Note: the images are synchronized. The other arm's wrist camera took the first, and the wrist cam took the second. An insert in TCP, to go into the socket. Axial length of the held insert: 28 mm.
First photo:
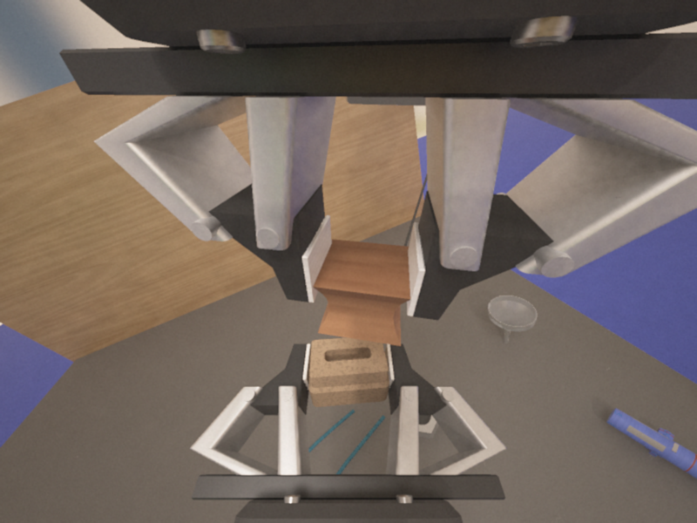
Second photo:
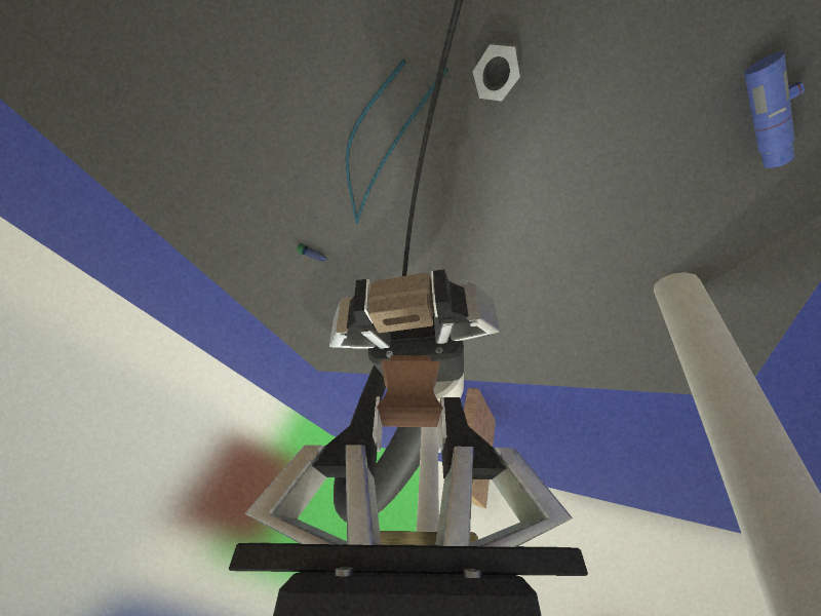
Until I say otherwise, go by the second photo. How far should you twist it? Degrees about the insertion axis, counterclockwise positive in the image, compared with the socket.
+14
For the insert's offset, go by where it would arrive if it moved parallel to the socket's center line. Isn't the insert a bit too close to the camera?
No
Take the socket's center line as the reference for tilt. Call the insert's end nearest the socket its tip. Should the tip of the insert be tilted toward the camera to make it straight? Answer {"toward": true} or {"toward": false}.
{"toward": false}
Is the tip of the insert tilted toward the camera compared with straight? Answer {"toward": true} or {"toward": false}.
{"toward": true}
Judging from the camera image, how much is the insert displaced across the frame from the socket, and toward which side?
6 mm toward the right
